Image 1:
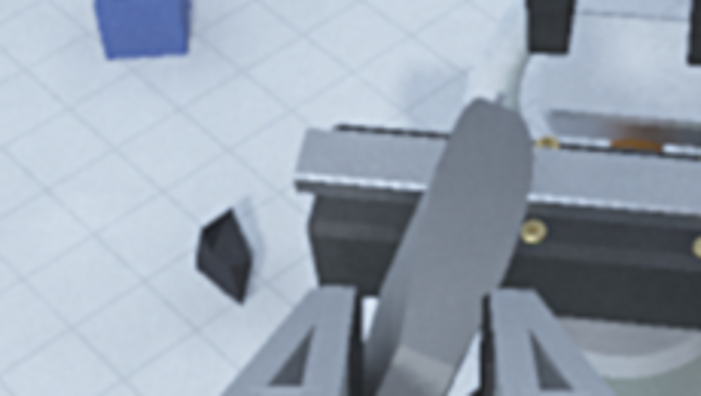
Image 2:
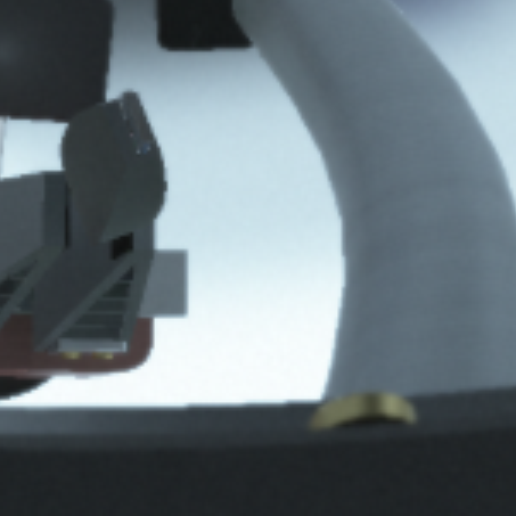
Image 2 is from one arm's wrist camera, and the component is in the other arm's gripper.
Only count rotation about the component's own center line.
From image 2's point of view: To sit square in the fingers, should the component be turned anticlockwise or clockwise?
Clockwise

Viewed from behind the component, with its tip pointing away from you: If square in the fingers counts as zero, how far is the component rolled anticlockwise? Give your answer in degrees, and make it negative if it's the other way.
-21

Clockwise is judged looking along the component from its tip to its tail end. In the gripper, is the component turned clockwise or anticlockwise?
Anticlockwise

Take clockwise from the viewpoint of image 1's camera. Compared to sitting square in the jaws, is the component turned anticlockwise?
No
